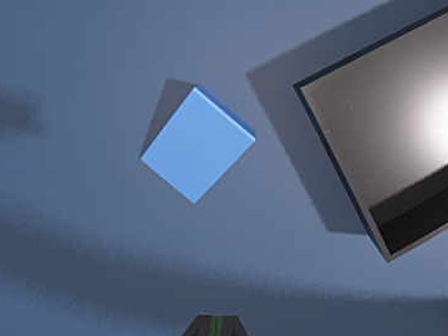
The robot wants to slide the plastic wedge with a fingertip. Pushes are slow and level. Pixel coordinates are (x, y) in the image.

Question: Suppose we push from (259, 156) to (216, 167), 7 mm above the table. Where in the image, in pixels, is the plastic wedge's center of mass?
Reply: (204, 137)

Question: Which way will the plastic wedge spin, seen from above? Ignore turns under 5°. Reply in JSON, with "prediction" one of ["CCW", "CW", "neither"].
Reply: {"prediction": "CW"}
